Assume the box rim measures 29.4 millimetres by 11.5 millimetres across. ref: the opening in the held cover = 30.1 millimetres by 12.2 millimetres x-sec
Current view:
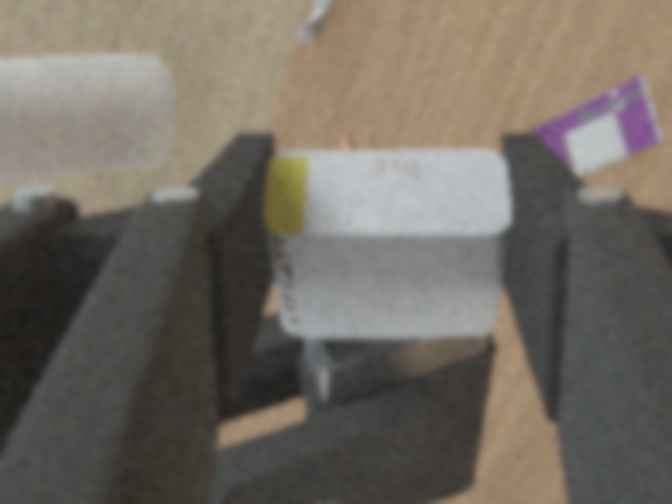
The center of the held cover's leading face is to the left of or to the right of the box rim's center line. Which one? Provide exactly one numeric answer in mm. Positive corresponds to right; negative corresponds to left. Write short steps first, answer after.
Leading end at [389, 297], box rim at [397, 314]
Gap along the axis ≈ 7.0 mm
Pushed straight on, it lands at [389, 322]
Its miss has a component of 8.4 px left
Scale that way ≈ 6.3 px/mm
Offset = 8.4 / 6.3 = 1.3 mm
So: -1.3
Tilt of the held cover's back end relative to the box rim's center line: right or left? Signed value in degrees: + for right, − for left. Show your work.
Leading end at [389, 297]
20 mm back along its center line: [387, 219]
If it were straight, that would be at [388, 214]
The difference has a component of 1.0 px left
At about 7.3 px/mm, that's 1.0 / 7.3 = 0.1 mm
Its back end leans asin(0.1 / 20) = 0° that way
So: 0
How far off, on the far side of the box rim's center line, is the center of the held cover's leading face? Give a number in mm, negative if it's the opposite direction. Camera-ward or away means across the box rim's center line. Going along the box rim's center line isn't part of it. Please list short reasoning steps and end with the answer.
Leading end at [389, 297], box rim at [397, 314]
Gap along the axis ≈ 7.0 mm
Pushed straight on, it lands at [389, 322]
Its miss has a component of 8.5 px to the near side
Scale that way ≈ 5.22 px/mm
Offset = 8.5 / 5.22 = 1.6 mm
So: -1.6
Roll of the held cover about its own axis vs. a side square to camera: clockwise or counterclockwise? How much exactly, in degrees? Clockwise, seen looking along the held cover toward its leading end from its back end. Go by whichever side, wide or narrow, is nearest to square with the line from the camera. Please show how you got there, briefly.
Across its leading end, its midline runs from [284, 297] to [494, 296]
Square to the camera, that would run from [283, 298] to [494, 295]
So it's rolled about 1° clockwise
So: 1° clockwise
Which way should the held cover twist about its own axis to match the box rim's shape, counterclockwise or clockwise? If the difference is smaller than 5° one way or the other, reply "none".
counterclockwise
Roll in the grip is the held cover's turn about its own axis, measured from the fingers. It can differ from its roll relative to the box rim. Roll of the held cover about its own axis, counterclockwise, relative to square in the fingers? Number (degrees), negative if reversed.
0
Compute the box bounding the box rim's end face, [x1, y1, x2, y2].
[298, 259, 496, 373]
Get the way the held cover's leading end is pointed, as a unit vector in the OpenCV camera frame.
[0.00, 0.69, 0.72]
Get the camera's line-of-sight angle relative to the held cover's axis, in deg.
33
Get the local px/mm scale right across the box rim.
6.3
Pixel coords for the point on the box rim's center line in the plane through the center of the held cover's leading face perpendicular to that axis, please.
[397, 289]
